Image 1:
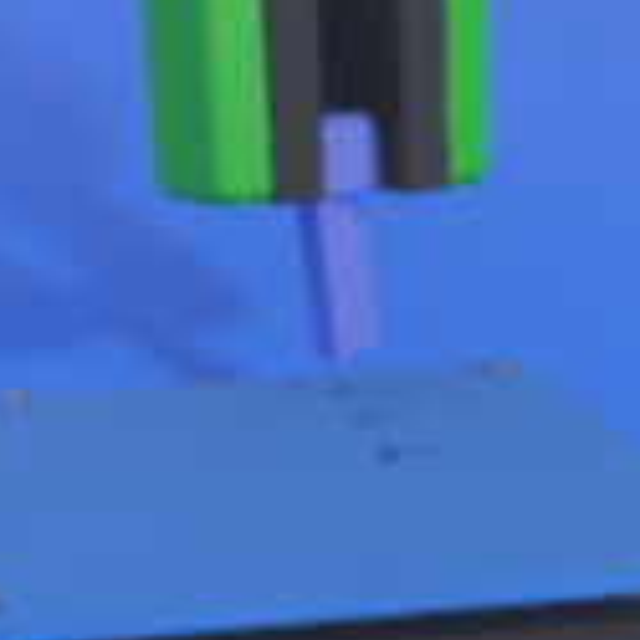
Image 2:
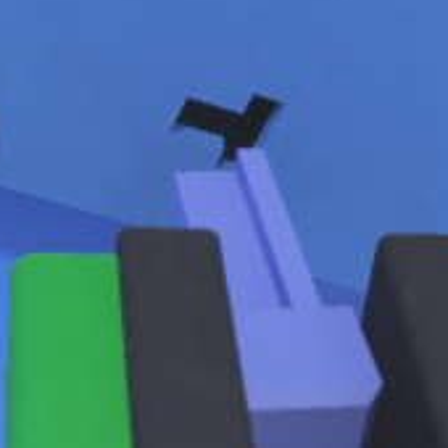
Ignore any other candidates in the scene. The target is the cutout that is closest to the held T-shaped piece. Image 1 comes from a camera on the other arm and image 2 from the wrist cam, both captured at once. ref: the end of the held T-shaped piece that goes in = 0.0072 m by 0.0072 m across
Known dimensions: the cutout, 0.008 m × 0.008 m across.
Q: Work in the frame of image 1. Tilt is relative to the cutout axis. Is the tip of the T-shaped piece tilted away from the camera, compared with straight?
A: Yes
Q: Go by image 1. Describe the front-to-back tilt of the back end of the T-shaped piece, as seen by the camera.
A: Leaning toward the camera
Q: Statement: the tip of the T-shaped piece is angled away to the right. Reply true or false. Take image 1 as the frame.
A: true
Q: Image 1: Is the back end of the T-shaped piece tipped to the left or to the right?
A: left
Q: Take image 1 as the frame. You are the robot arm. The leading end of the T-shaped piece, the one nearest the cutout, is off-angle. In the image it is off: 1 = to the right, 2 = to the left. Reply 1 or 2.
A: 1
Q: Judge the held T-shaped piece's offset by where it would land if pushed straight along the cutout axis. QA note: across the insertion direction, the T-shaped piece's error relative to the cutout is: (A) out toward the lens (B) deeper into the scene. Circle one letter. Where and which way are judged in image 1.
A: B
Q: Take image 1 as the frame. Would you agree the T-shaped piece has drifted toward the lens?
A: No
